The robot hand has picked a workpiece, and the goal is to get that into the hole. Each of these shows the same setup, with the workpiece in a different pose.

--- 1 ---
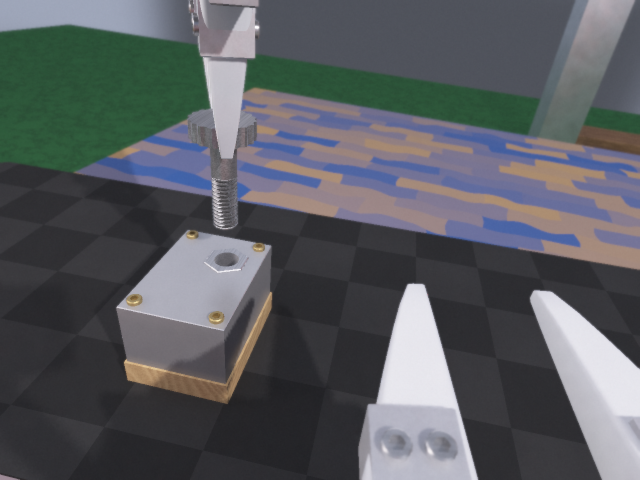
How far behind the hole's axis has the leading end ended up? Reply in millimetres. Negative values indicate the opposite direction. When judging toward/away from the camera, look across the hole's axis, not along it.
0.0
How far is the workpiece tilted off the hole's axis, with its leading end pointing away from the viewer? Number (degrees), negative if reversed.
0
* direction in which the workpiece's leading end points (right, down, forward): [-0.09, 0.84, 0.53]
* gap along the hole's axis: 21.0 mm

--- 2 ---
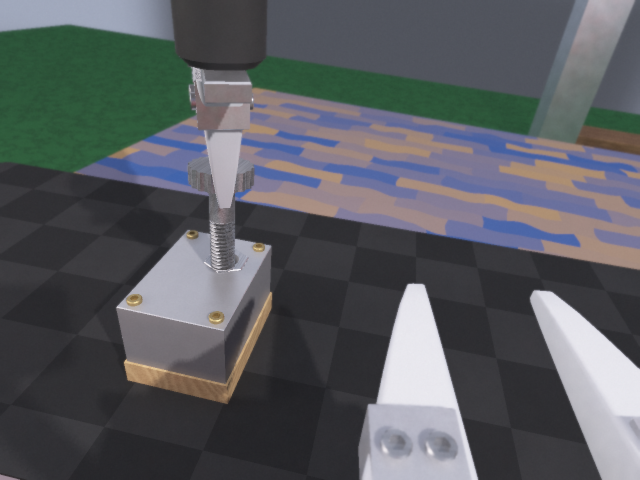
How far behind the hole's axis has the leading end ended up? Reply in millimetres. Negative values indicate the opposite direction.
-7.9
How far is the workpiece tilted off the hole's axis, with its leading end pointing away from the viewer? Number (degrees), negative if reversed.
-6
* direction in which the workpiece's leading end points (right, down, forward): [-0.09, 0.89, 0.45]
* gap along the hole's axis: 1.5 mm

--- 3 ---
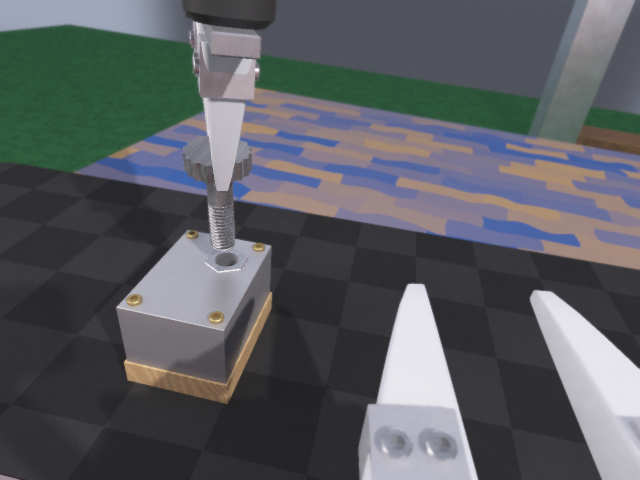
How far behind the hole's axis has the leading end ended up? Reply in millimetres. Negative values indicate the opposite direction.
-0.3
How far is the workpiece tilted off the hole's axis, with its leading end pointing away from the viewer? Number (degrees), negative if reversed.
6
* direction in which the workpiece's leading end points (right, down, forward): [-0.09, 0.78, 0.62]
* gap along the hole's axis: 9.5 mm

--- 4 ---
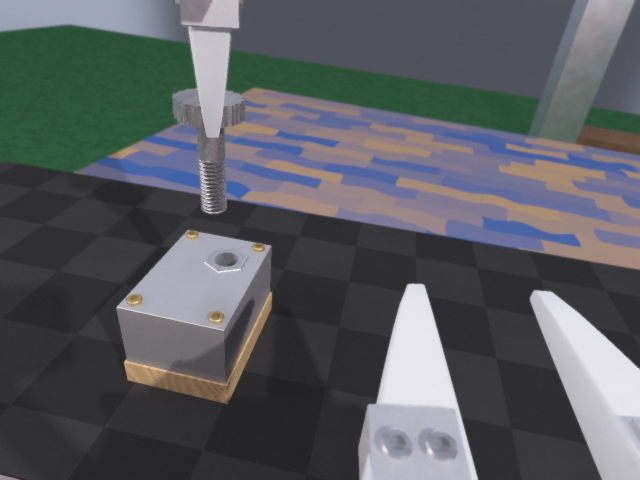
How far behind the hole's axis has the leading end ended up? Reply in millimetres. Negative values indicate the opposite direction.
-0.1
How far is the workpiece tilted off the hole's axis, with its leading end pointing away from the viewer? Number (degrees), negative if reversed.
0
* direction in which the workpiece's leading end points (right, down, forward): [-0.09, 0.84, 0.53]
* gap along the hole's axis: 29.7 mm

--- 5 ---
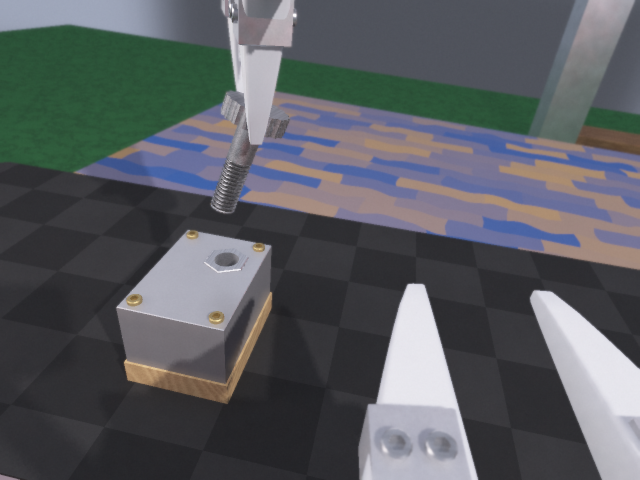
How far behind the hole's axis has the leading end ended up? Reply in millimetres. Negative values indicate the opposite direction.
1.7
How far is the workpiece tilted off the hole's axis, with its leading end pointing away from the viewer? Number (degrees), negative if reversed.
-1
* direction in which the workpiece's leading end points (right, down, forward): [-0.40, 0.82, 0.42]
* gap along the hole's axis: 29.1 mm

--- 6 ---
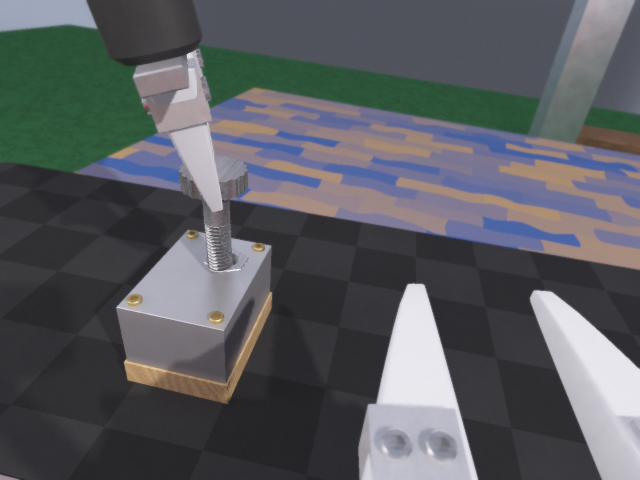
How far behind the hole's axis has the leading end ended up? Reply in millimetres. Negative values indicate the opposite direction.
-8.5
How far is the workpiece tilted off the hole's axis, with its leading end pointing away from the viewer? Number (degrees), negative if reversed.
0
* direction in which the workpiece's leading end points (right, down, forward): [-0.07, 0.84, 0.54]
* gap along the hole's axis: 2.1 mm

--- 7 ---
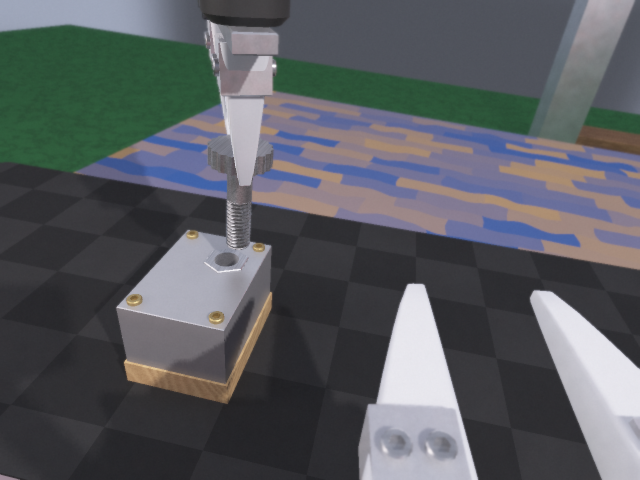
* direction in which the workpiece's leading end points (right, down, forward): [-0.13, 0.84, 0.53]
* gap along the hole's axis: 9.3 mm

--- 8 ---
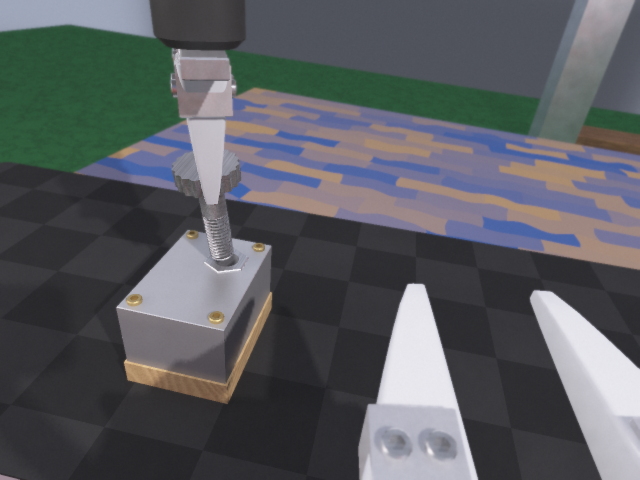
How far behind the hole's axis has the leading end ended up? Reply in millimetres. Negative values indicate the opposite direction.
0.7
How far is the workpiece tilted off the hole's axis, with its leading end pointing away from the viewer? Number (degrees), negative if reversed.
6
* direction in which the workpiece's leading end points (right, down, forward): [-0.01, 0.77, 0.64]
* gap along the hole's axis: 3.3 mm
